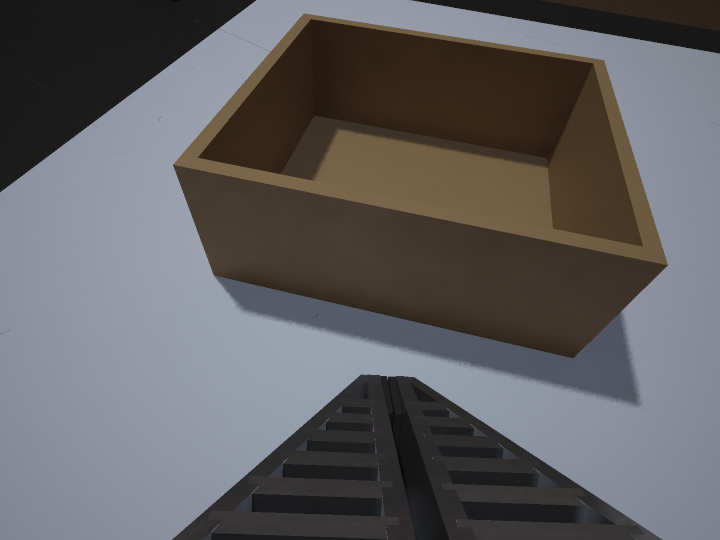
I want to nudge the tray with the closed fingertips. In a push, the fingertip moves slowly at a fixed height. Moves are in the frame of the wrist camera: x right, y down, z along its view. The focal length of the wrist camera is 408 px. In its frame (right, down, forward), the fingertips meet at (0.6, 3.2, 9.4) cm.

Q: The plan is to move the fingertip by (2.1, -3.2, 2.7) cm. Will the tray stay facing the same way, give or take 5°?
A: No
